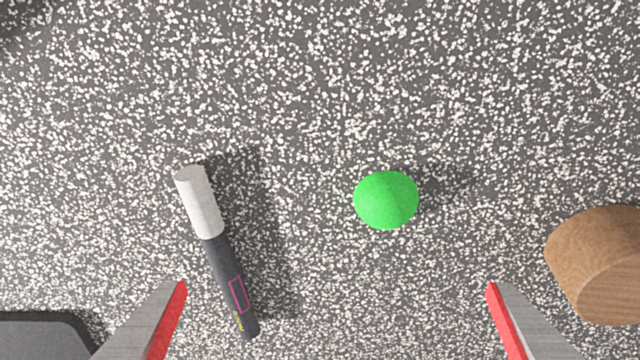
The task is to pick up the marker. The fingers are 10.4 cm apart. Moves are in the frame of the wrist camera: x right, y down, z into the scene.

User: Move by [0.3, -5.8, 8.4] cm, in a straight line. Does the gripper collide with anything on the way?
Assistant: Yes

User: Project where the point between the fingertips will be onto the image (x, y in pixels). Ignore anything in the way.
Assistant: [333, 142]

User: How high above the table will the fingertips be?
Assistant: -1.4 cm

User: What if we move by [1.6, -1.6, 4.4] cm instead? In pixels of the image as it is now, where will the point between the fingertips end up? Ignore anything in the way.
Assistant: [365, 226]

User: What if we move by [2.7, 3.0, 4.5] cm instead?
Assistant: [388, 325]

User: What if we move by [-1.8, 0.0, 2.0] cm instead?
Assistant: [288, 273]

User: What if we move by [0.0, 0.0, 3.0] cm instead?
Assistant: [331, 267]

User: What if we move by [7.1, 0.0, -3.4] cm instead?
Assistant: [611, 322]

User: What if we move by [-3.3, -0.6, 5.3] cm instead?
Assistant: [262, 244]
